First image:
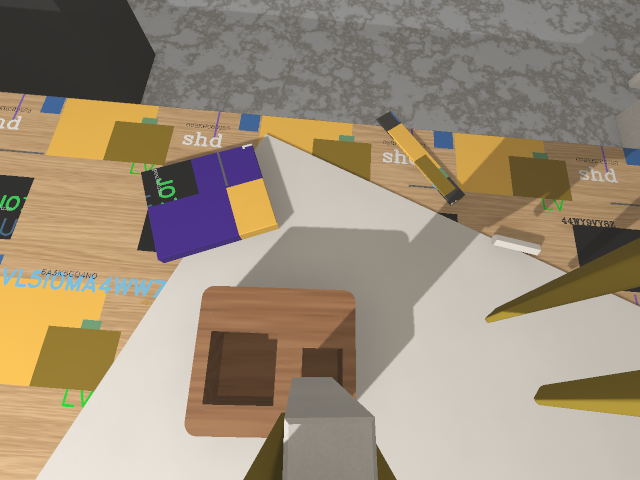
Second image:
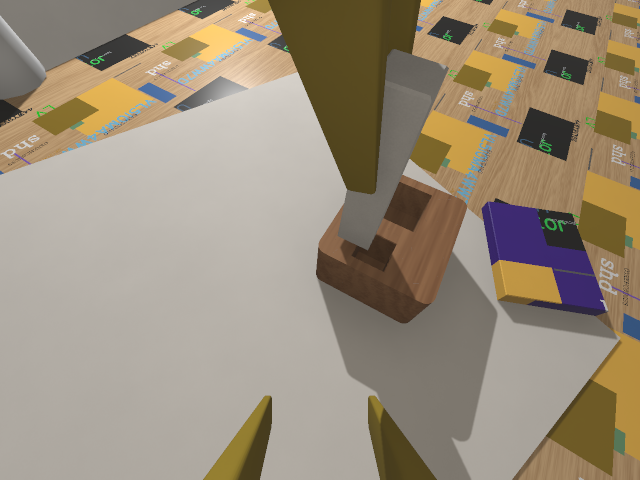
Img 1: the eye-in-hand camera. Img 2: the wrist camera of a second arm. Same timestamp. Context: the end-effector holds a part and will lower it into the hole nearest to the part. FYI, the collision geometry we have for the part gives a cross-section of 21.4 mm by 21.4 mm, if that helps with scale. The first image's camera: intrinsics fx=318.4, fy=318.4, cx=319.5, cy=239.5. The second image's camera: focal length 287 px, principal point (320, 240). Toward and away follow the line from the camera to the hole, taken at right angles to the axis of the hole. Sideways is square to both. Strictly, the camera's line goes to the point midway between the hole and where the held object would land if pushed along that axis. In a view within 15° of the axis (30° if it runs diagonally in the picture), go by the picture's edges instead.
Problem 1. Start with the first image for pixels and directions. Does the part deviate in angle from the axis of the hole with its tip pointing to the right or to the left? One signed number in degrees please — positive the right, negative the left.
-2
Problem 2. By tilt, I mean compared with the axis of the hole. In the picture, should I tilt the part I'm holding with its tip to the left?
No
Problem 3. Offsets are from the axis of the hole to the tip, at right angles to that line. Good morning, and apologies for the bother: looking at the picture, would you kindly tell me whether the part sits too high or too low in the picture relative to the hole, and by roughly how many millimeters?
Too low, by 14.2 mm
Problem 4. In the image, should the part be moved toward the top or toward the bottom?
Top
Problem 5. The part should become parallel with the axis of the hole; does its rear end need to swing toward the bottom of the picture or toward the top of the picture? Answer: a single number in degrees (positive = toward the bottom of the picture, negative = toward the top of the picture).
+1
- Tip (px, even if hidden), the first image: (311, 398)
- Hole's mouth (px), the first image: (322, 369)
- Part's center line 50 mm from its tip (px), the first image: (316, 418)
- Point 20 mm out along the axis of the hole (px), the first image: (324, 372)
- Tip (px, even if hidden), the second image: (358, 231)
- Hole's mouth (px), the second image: (374, 249)
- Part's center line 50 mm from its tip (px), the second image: (375, 181)
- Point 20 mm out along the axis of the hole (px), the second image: (381, 233)
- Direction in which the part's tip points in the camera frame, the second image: [-0.05, 0.48, 0.87]
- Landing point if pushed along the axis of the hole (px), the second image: (358, 233)
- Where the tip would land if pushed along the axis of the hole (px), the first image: (311, 397)
